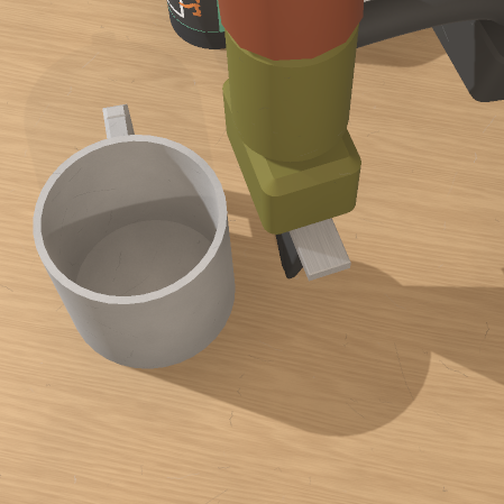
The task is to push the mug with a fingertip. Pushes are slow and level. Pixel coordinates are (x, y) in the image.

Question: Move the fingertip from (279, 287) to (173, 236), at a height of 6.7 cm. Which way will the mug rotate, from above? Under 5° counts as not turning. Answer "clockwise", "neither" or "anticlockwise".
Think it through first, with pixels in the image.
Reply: In the image, it goes mostly left.
The center of mass is at (142, 251). Projected to the push's height, it's at (131, 215).
The push's line passes through the center of mass.
Pushing left, through the center of mass, slides it with almost no turn.
Answer: neither
